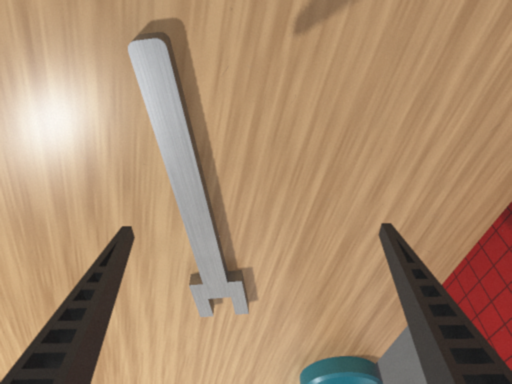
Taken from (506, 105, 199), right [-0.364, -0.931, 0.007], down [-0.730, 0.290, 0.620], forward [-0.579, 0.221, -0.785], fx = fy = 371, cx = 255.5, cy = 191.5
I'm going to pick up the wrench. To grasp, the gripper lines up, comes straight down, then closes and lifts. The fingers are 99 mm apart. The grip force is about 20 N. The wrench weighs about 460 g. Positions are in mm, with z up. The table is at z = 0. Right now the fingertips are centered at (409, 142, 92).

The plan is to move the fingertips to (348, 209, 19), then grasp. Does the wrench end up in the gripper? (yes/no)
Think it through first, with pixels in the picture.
Open fingertips: (125, 243) and (268, 241)
Their height above the table: 19 mm
Way in: clear.
Between the pads: nothing. They close 8 mm short of it.
Answer: no
